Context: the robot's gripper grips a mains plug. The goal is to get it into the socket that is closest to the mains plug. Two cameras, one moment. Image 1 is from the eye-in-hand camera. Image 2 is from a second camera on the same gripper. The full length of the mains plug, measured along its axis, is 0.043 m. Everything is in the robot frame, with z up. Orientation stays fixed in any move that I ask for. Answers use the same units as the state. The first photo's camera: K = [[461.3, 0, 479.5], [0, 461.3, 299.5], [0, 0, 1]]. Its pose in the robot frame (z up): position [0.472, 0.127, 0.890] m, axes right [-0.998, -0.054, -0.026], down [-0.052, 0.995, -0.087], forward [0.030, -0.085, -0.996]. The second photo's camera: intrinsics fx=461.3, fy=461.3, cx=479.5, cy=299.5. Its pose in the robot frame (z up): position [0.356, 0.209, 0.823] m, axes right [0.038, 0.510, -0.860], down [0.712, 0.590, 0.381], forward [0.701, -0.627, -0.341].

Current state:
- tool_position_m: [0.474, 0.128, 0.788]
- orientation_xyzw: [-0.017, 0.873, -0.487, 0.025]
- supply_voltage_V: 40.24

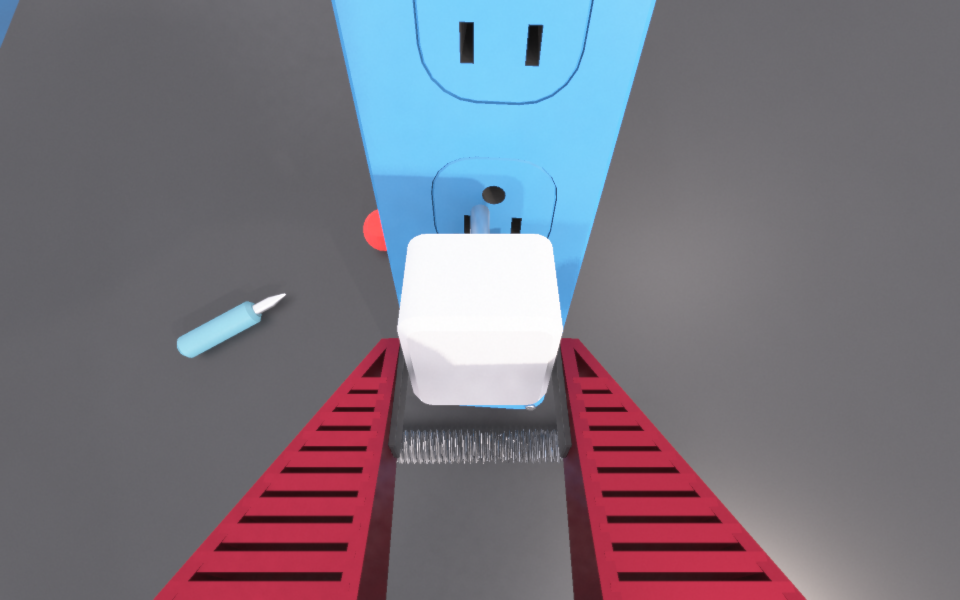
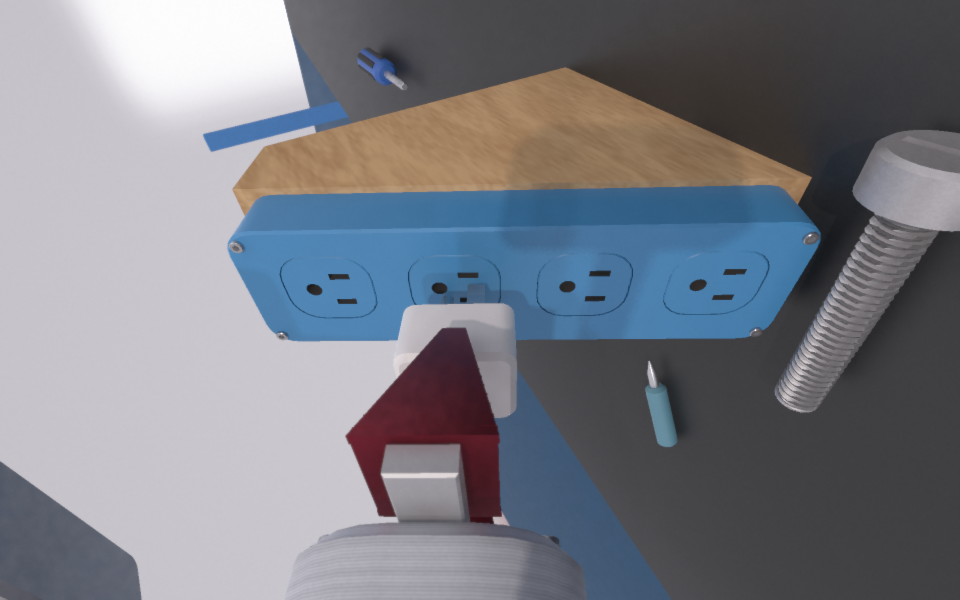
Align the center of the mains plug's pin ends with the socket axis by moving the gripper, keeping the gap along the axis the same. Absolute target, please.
[0.471, 0.126, 0.791]
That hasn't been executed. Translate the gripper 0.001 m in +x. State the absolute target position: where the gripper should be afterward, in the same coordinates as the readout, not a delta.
[0.475, 0.128, 0.788]
